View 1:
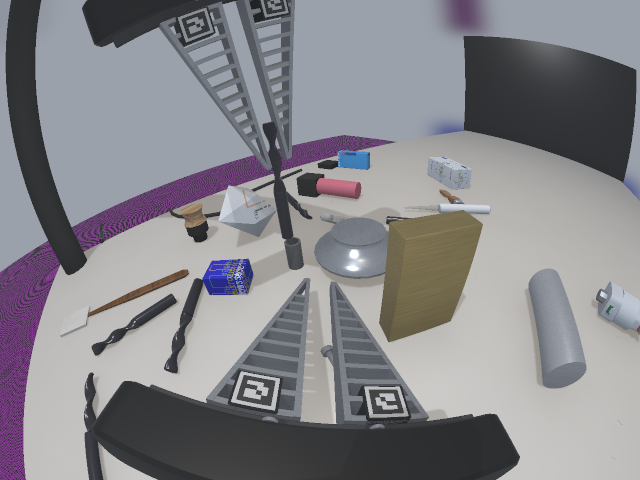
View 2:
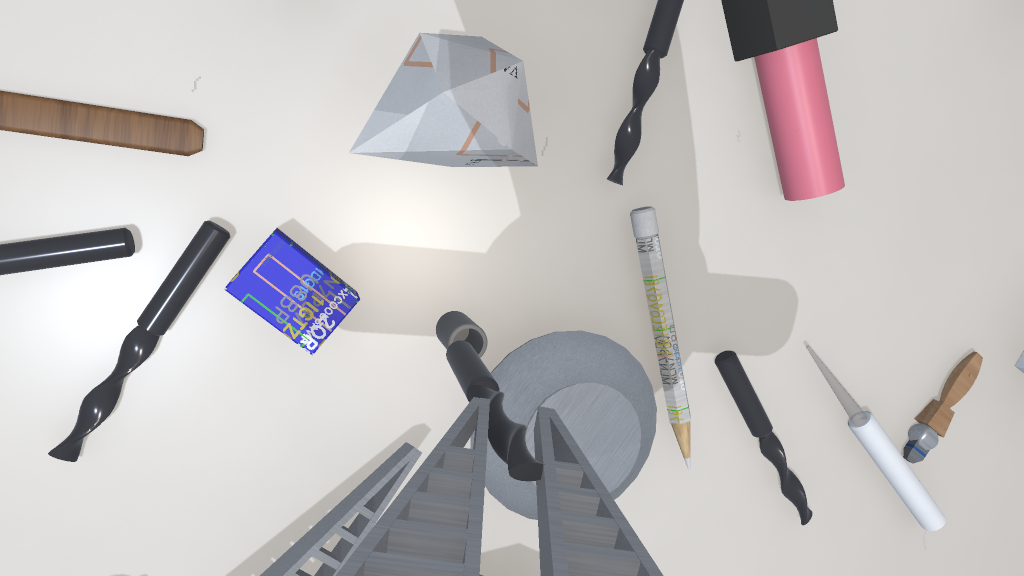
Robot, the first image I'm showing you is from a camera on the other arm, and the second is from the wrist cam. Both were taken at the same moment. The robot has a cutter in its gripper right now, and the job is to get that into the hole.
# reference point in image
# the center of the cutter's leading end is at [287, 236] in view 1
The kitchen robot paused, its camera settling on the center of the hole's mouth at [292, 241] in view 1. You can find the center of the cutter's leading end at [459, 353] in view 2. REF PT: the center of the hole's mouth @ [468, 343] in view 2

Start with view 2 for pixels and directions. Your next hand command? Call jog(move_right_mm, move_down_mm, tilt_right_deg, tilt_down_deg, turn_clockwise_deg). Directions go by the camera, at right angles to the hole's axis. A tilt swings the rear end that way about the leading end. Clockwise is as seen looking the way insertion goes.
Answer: jog(4.3, -1.5, 2, -2, 0)

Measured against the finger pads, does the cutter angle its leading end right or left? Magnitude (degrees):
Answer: 12° left

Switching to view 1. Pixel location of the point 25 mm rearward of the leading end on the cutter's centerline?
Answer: [282, 209]

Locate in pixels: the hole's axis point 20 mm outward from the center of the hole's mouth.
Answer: [288, 219]

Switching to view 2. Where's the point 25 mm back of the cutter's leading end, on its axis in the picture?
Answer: [473, 376]

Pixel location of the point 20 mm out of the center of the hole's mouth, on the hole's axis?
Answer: [481, 357]

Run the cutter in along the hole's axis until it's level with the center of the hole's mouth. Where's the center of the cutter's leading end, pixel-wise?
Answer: [455, 348]

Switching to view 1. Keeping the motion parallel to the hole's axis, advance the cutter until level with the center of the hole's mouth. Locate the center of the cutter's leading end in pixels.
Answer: [289, 244]

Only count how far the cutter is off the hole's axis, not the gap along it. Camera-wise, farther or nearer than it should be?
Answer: Nearer

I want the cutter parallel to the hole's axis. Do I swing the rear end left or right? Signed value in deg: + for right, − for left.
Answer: 1
